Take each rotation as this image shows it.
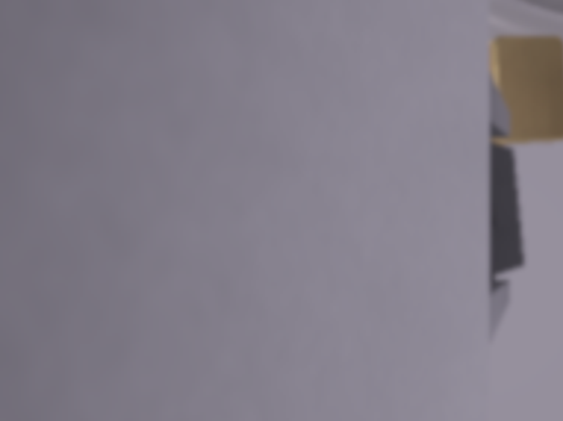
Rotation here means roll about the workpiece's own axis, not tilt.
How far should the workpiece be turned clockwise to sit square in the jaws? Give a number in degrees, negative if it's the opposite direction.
6
